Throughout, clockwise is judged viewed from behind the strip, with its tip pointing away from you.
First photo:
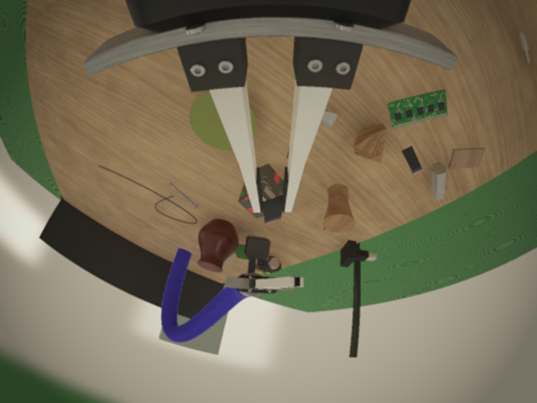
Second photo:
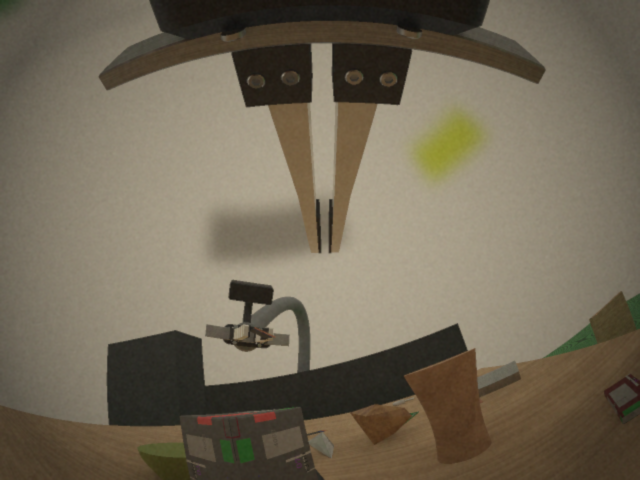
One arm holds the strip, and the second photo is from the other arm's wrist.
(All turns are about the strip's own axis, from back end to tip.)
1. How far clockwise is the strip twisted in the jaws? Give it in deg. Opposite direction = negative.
-19
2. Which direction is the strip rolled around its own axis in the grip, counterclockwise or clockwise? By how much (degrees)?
Counterclockwise, 19°
